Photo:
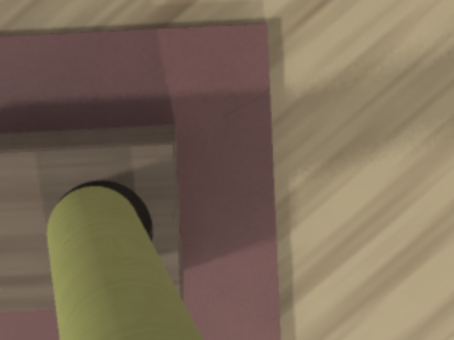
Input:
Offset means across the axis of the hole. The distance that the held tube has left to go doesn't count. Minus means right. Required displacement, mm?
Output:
-1.3 mm
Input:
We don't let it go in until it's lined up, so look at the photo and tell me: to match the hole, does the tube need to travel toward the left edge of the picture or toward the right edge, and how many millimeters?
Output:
Toward the right edge, 1.3 mm
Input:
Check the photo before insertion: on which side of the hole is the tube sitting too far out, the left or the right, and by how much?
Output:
The left, 1.3 mm
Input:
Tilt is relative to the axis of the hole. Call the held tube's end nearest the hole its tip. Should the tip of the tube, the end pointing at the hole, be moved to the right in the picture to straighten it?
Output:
Yes
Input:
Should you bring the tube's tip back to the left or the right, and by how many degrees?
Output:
The right, 7°
